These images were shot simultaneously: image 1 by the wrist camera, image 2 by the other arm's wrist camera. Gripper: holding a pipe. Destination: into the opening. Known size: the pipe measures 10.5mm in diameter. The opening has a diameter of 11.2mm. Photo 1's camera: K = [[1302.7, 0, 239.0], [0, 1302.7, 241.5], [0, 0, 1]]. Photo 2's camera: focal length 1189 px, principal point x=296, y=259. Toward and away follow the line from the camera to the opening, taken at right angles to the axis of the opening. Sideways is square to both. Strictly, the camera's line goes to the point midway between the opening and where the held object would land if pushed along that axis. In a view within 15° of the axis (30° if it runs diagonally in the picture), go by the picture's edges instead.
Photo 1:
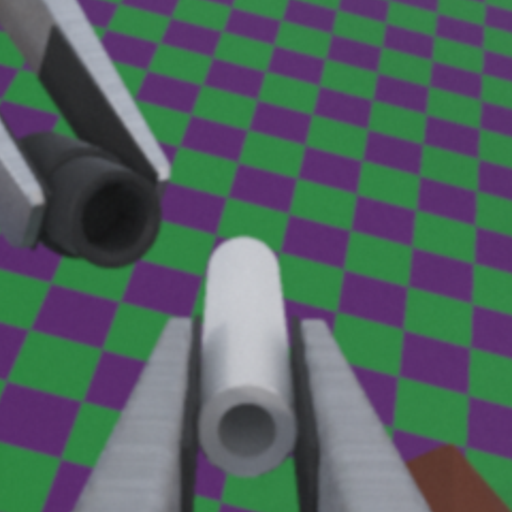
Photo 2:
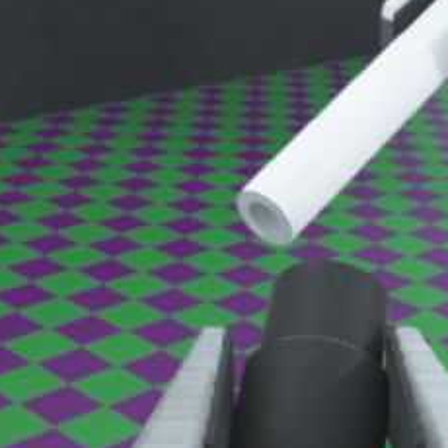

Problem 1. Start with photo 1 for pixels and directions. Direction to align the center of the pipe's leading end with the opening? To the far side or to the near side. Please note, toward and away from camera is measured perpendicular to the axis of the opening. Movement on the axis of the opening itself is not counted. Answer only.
near side
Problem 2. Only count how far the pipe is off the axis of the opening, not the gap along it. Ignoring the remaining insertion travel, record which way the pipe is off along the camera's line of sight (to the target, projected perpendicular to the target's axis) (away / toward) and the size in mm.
Away, 13 mm
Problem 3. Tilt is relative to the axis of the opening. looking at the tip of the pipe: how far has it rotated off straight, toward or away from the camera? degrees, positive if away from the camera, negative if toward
+25°
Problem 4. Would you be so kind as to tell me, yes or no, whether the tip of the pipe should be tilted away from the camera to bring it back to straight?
No
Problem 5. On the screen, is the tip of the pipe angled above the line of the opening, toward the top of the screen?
Yes
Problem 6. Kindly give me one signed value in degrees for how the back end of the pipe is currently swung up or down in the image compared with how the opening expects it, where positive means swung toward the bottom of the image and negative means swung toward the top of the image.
+13°
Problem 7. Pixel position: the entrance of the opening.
x=117, y=220
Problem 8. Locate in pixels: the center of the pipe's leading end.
x=243, y=271
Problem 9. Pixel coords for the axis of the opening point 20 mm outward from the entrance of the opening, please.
x=172, y=247
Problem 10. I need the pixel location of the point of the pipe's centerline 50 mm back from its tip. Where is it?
x=245, y=384
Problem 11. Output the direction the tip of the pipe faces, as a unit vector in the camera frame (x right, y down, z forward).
[0.00, -0.23, 0.97]
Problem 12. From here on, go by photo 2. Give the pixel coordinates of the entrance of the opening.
x=330, y=297
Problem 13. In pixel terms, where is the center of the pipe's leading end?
x=264, y=217
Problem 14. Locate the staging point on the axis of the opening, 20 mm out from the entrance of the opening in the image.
x=346, y=190
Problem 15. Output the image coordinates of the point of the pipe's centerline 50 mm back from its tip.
x=443, y=37
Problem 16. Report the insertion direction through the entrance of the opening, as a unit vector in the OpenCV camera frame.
[-0.14, 0.75, -0.65]
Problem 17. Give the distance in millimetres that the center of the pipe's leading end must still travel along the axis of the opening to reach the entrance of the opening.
19 mm
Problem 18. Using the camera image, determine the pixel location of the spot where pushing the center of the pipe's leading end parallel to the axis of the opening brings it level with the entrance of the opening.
x=243, y=315
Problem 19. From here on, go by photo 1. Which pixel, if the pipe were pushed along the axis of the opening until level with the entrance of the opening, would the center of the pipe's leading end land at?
x=187, y=245
